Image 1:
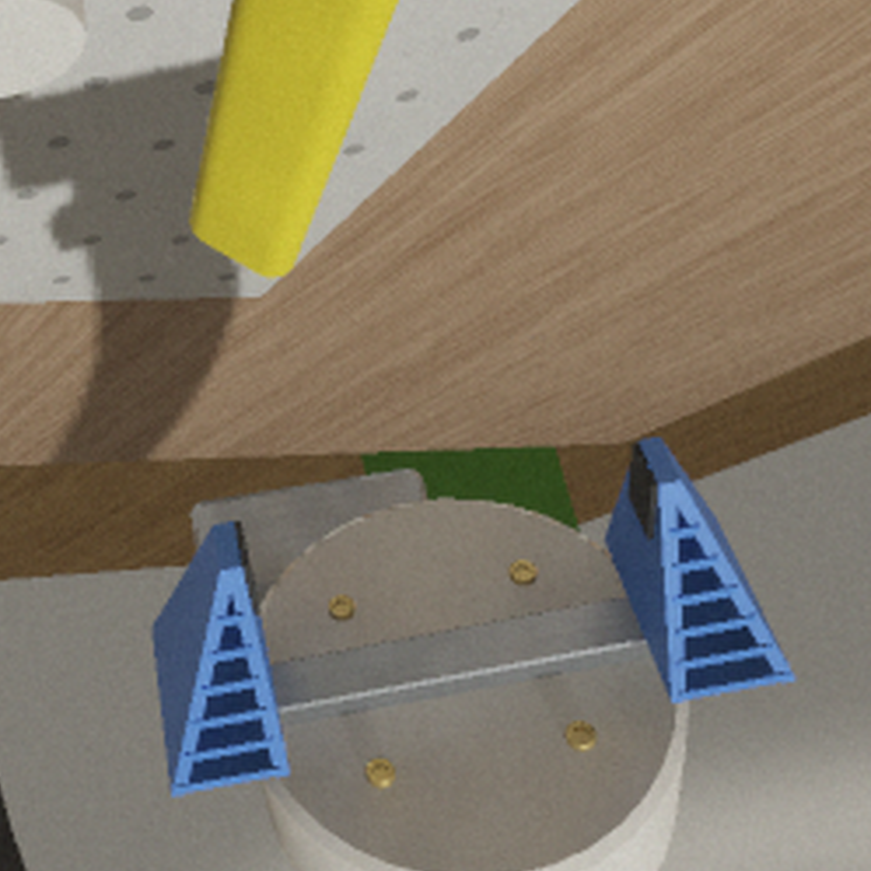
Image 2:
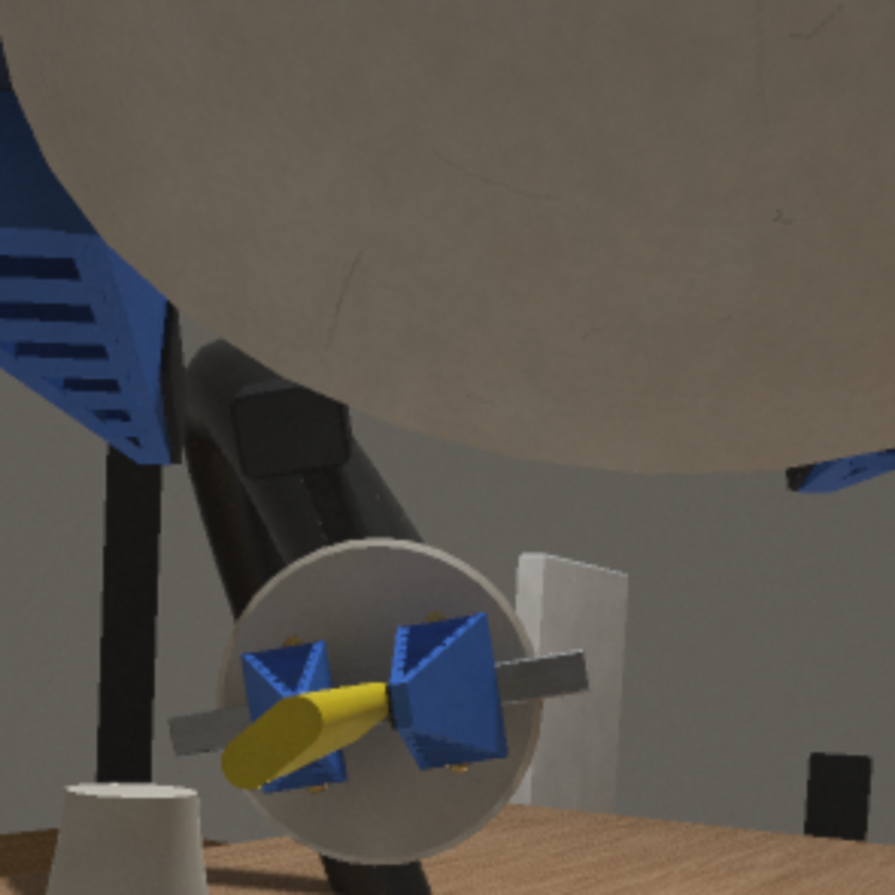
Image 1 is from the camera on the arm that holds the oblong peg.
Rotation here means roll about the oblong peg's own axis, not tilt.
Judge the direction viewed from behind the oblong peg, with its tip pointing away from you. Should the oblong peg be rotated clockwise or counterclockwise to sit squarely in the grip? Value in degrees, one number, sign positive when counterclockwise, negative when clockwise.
30
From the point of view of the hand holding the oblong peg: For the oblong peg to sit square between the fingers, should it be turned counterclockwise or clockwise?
counterclockwise
